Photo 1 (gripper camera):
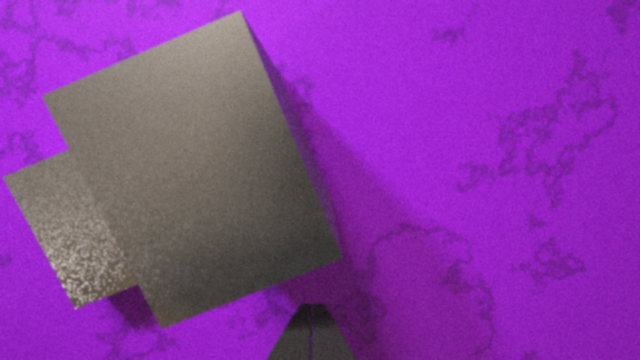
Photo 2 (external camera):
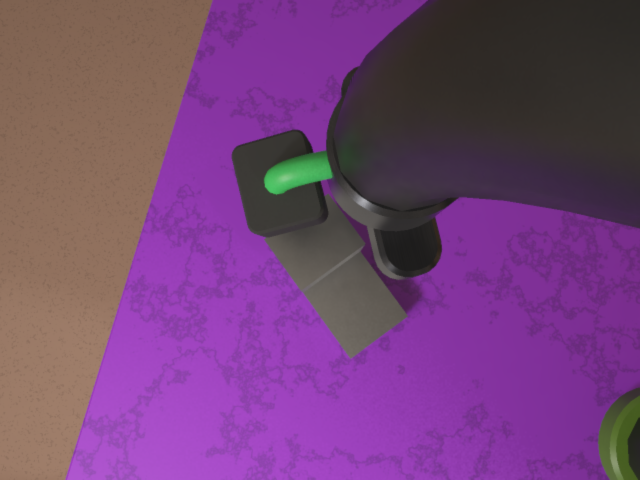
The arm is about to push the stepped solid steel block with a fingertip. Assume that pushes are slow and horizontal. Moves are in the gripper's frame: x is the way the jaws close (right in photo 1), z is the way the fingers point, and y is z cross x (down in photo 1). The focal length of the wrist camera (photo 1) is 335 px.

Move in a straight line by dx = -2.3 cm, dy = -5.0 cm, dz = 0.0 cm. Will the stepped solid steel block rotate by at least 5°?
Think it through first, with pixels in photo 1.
The push goes from (312, 324) to (236, 166).
In photo 1, it goes mostly up.
The center of mass is at (203, 178). Projected to the push's height, it's at (193, 182).
The push's line passes right of the center of mass.
Pushing up, right of the center of mass, turns it counterclockwise.
Answer: Yes.
